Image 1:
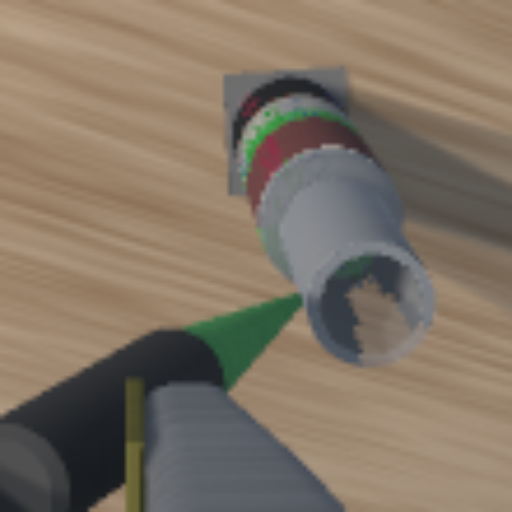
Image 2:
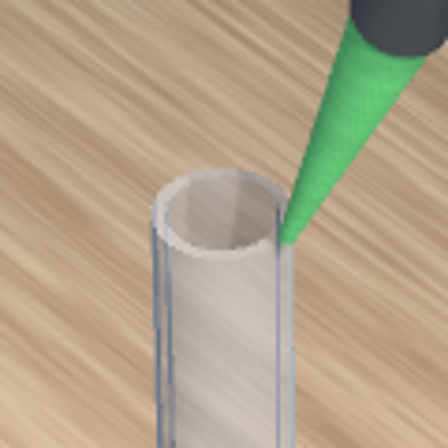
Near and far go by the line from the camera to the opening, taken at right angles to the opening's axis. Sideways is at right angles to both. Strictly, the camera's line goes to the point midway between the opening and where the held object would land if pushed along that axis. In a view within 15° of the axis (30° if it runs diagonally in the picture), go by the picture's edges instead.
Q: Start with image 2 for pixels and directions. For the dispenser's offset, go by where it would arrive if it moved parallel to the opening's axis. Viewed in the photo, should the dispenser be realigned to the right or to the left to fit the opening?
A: Left
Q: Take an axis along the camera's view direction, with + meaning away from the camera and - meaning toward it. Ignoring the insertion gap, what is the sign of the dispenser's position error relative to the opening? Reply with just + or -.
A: -
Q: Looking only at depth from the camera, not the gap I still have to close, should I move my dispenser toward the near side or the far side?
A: Toward the far side.
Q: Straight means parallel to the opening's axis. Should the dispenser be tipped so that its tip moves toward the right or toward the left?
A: Its tip should move toward the right.
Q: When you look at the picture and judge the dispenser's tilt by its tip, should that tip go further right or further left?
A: The tip should go further right.
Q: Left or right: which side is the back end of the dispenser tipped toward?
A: Right
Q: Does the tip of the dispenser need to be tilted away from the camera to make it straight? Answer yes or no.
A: no
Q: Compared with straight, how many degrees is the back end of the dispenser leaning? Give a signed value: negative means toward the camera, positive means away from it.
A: -15°
